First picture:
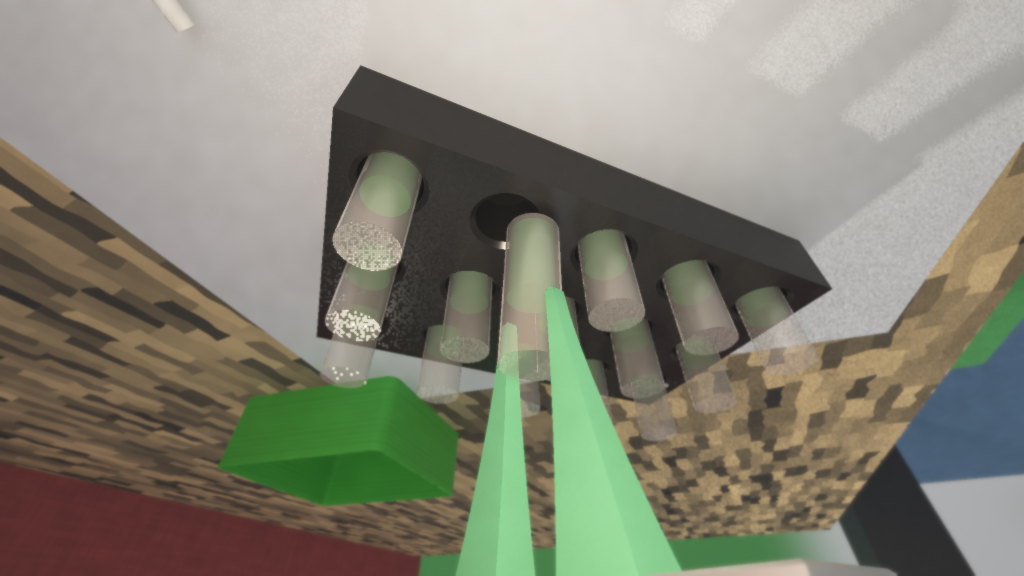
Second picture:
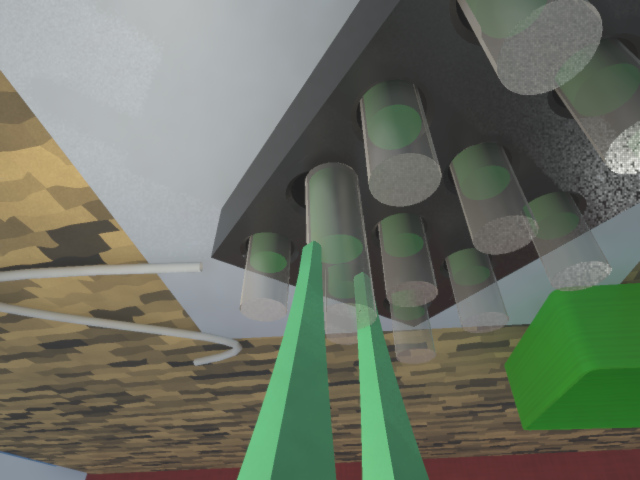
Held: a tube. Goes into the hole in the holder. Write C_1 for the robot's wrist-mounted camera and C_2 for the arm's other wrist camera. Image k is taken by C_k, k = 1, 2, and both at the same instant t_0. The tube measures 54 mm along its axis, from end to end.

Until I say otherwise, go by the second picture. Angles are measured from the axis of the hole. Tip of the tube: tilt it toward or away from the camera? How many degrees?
Away, 3°
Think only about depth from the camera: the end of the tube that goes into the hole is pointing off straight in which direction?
Toward the camera
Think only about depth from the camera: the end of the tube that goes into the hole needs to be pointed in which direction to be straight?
Away from the camera
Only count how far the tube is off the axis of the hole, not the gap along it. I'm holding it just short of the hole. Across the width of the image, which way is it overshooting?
To the right.
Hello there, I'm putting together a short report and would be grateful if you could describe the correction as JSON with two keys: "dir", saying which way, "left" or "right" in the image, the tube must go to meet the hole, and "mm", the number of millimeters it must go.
{"dir": "left", "mm": 4}
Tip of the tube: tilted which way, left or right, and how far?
2° to the left
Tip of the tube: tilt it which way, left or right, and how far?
2° to the right
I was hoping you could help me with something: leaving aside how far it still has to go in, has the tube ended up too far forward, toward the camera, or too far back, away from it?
forward
